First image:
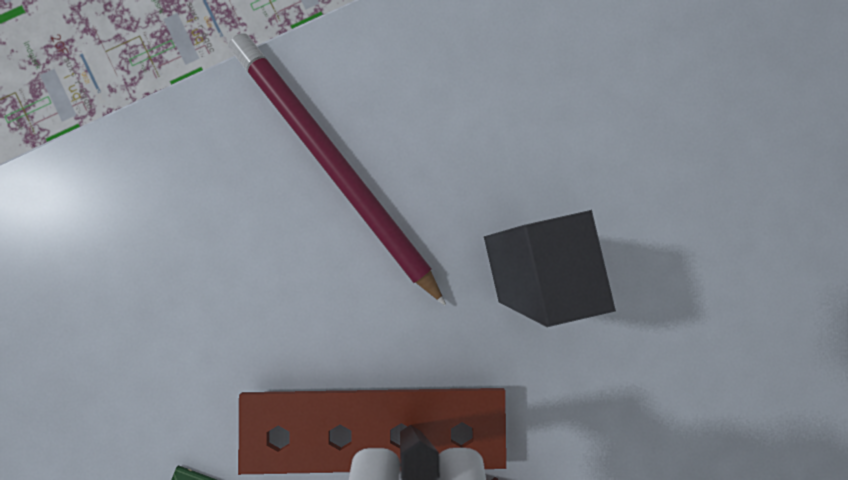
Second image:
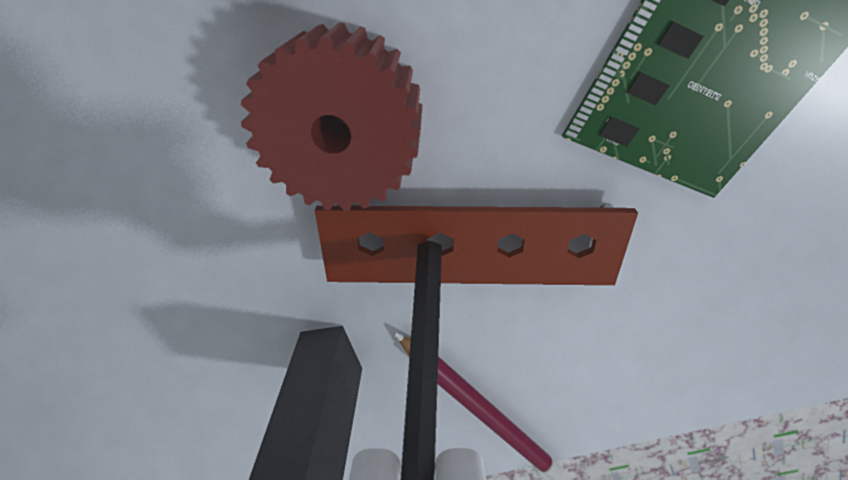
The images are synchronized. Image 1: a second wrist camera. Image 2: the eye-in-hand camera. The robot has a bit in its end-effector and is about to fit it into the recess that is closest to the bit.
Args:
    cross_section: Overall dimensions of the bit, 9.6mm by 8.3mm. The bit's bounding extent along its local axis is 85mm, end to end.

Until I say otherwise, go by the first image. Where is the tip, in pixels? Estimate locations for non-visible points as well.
(410, 437)
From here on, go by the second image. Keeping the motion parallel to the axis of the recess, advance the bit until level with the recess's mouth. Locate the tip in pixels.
(429, 244)
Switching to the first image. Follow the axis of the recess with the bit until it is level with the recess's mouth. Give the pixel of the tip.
(410, 436)
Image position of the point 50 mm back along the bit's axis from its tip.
(414, 450)
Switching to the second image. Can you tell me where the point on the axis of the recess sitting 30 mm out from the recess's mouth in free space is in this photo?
(441, 305)
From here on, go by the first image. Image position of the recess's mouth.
(401, 436)
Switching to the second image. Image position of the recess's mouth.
(440, 245)
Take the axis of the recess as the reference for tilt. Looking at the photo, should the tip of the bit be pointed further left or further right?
It should be pointed further left.
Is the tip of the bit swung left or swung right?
It's swung right.
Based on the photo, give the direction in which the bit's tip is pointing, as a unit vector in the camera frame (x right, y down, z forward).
[0.05, -0.80, 0.60]
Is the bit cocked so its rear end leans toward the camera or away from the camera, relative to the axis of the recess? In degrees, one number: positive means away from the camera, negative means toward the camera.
+18.6
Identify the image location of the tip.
(429, 247)
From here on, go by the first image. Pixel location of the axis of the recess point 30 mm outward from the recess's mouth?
(399, 474)
